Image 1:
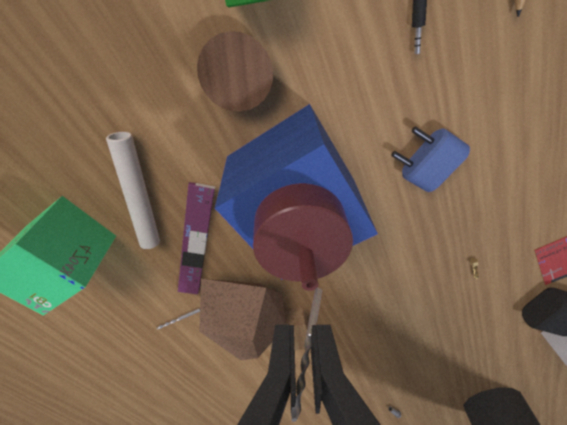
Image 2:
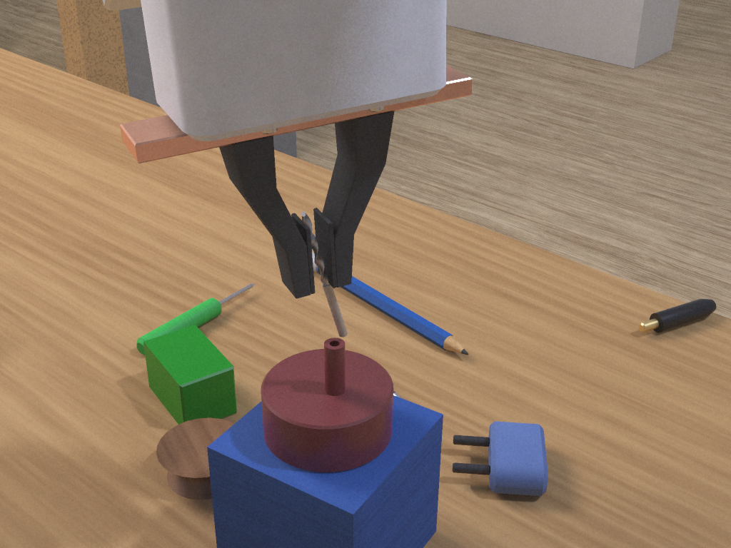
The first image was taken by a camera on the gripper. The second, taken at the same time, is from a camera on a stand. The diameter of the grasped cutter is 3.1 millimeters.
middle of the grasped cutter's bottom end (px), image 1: (318, 289)
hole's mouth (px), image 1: (310, 285)
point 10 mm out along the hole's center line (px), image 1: (312, 303)
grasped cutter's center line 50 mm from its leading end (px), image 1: (295, 411)
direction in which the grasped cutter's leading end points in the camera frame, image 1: [0.23, -0.57, 0.79]
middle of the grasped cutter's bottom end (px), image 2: (343, 334)
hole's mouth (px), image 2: (334, 343)
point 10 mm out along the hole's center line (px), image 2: (334, 319)
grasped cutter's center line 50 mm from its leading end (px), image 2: (305, 220)
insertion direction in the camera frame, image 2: [-0.01, 0.86, 0.50]
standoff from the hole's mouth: 2.8 mm
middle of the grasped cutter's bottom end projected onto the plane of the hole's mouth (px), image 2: (343, 341)
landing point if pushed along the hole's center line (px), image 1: (318, 285)
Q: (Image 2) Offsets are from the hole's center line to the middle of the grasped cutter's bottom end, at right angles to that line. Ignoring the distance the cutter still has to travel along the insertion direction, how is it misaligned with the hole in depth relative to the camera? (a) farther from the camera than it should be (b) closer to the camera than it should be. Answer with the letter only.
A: a
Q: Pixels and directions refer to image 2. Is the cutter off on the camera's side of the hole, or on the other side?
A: the other side
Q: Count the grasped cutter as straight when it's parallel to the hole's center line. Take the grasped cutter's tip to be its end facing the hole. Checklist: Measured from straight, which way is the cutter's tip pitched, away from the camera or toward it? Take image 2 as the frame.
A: The tip is pitched 6.9° away from the camera.
